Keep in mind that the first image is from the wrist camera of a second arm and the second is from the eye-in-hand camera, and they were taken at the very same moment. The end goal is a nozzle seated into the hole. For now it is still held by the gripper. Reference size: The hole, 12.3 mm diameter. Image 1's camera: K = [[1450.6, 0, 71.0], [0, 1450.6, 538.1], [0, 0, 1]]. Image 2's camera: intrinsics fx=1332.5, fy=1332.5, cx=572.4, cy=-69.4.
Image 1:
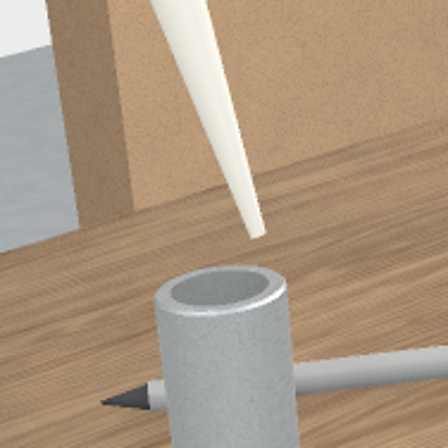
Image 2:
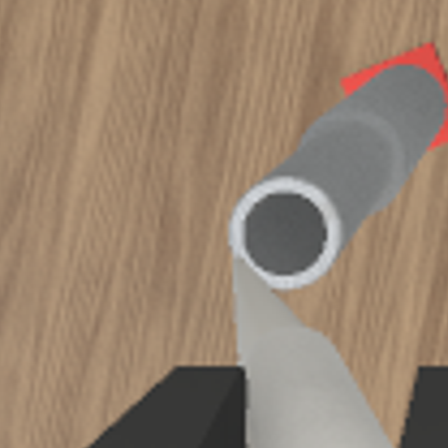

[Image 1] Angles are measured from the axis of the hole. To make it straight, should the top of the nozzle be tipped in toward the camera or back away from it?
It should be tipped 14 degrees in toward the camera.
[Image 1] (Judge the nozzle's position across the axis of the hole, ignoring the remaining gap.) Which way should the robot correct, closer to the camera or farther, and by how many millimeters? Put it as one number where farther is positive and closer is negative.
+2 mm
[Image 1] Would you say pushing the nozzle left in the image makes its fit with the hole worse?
No
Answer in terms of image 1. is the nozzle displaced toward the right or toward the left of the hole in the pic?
toward the right
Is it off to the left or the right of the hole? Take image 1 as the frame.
right
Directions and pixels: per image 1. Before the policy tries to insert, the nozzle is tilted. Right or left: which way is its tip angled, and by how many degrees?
Right, 13 degrees
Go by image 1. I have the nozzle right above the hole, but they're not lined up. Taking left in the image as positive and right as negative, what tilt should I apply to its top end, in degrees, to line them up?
-13°
